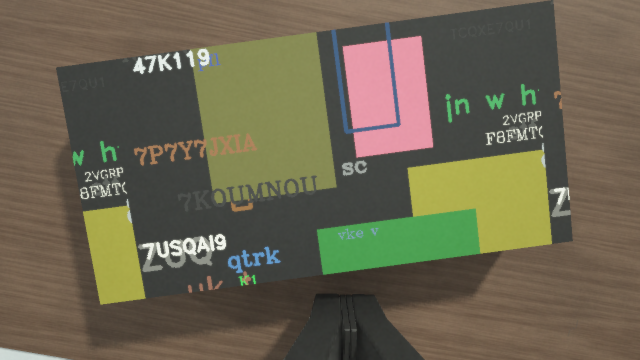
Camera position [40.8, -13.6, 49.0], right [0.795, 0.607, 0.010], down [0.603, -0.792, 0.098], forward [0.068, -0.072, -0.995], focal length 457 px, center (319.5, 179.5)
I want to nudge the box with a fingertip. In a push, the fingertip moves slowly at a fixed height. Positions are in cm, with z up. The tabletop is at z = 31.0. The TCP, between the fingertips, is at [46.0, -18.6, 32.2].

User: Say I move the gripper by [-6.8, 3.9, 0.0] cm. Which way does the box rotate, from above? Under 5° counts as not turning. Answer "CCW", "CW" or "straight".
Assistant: CW

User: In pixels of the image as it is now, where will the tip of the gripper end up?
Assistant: [262, 131]

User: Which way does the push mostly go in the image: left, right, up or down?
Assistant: up
